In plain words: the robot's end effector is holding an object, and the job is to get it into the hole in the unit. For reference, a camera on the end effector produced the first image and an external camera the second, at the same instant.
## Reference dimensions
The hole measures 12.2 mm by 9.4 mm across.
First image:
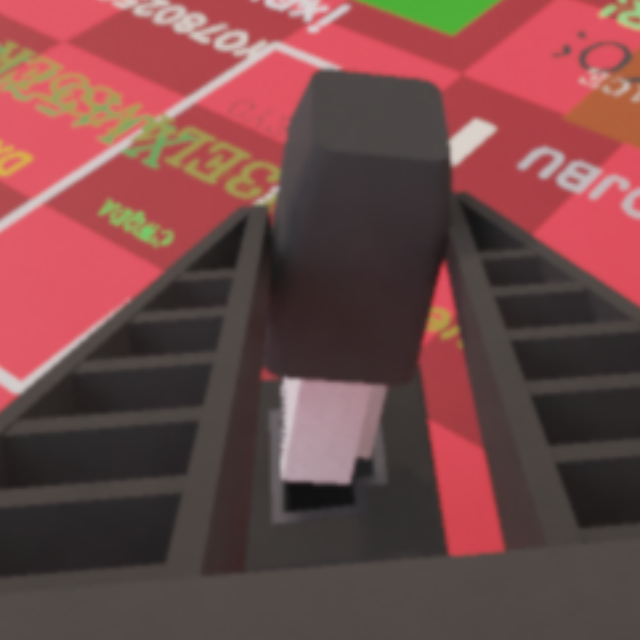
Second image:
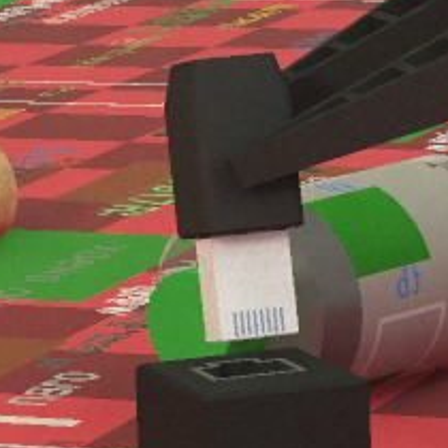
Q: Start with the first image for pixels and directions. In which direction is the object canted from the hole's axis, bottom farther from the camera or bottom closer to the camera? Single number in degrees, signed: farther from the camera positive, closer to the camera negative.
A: 0
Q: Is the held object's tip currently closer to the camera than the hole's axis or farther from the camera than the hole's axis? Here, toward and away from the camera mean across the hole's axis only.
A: Closer
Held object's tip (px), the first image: (314, 436)
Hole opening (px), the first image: (317, 460)
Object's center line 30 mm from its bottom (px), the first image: (361, 203)
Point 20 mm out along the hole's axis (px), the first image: (304, 318)
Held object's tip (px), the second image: (252, 338)
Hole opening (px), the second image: (248, 369)
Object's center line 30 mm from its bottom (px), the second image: (229, 128)
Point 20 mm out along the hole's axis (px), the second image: (244, 231)
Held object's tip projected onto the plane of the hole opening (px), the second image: (253, 369)
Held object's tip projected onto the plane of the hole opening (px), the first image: (317, 466)
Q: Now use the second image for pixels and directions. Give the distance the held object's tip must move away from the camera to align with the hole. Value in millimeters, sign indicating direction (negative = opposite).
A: -0.3
